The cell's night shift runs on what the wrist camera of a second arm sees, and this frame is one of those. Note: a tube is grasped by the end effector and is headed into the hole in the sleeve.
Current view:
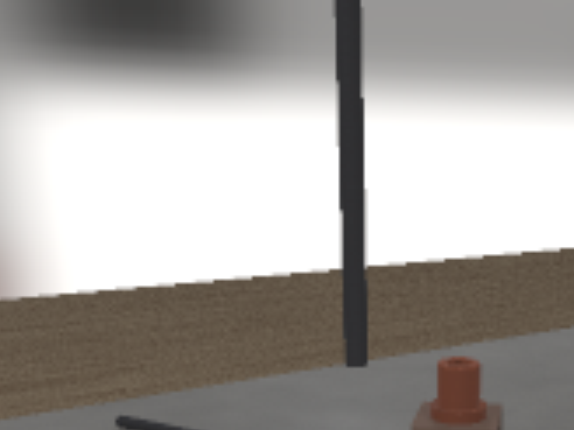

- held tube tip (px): [356, 364]
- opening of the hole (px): [459, 362]
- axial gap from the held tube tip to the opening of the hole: 0.2 mm
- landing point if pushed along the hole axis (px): [356, 364]
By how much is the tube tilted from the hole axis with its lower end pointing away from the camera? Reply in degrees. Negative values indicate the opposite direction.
0
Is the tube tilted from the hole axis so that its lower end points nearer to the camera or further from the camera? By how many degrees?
0 degrees
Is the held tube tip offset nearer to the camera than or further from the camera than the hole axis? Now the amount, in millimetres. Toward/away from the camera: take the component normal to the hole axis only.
Hard to tell from this view: somewhere between 12.0 mm nearer and 3.0 mm further. I'd look again from closer, or from another side.
